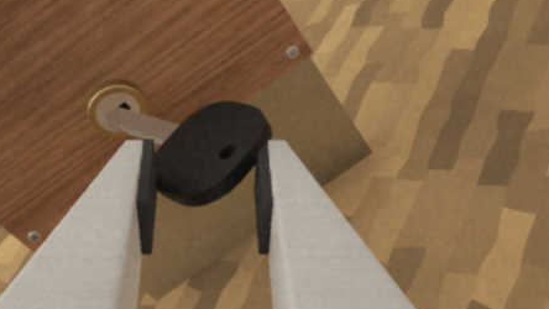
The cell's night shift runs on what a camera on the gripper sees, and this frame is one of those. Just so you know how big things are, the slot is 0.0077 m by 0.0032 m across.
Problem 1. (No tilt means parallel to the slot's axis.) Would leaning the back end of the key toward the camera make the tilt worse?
Yes

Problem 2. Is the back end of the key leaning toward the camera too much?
Yes

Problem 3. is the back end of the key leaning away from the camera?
no

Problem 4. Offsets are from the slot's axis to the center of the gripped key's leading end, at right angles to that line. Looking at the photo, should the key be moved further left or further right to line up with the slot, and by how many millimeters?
Further right, 3.2 mm

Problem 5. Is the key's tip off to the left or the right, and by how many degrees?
The left, 25°

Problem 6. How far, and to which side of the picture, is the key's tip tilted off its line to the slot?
25° to the left

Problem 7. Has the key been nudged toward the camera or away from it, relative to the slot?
Toward it
